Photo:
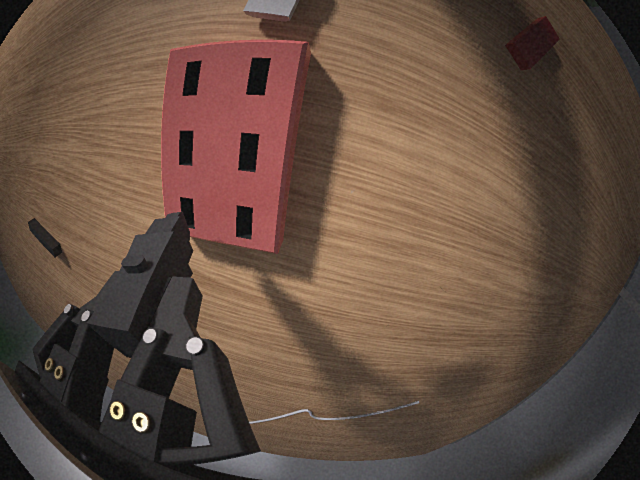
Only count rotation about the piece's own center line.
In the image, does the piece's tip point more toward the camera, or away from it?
Away
